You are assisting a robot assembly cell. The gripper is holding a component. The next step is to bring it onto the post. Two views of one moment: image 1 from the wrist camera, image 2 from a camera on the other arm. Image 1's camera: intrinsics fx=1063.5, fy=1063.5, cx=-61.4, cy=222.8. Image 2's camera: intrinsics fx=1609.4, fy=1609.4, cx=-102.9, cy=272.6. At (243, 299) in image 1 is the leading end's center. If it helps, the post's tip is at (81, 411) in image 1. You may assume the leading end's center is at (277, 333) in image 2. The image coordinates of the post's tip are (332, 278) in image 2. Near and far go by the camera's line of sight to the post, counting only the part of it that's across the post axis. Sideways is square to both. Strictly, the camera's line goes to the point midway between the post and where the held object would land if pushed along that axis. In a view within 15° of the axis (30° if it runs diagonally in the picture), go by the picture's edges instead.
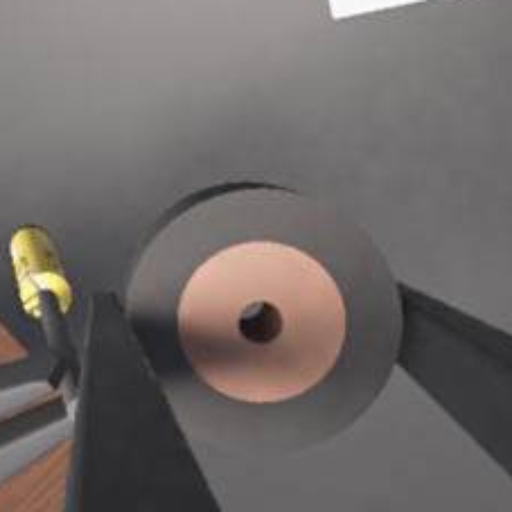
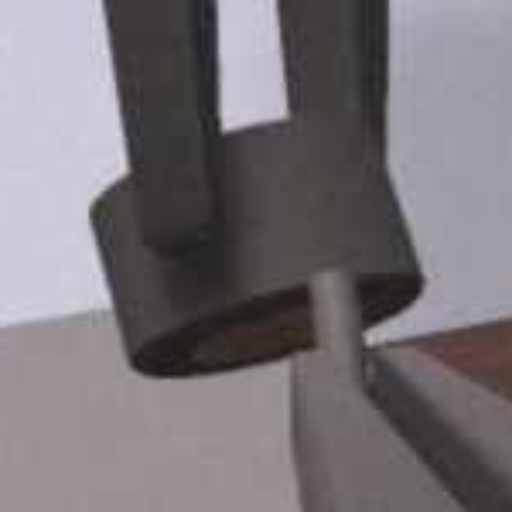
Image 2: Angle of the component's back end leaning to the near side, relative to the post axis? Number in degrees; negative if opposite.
4.8

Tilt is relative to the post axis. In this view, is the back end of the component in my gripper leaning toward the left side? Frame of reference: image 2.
Yes

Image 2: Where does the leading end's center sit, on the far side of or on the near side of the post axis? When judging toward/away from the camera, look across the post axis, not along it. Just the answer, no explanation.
far side

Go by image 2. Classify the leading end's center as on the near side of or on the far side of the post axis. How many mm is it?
far side, 28.6 mm

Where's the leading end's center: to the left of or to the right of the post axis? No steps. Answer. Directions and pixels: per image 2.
left

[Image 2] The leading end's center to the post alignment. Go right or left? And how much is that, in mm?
right, 6.2 mm

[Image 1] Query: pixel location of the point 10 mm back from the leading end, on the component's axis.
(251, 310)

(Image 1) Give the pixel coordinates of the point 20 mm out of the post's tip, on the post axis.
(98, 466)

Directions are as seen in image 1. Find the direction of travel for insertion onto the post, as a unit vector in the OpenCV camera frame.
[0.02, -0.19, 0.98]

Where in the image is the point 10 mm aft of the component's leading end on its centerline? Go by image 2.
(252, 252)

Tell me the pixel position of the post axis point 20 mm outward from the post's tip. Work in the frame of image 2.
(306, 89)

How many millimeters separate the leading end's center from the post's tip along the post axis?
3.5 mm

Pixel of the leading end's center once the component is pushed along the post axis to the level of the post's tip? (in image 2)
(281, 363)

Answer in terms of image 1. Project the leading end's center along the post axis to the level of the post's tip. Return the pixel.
(237, 292)

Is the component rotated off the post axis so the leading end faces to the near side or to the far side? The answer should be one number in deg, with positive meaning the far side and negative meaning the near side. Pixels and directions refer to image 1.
9.7

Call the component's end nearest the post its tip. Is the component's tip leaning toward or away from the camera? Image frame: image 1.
It's leaning away from the camera.

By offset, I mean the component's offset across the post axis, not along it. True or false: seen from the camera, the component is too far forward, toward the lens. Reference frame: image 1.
True
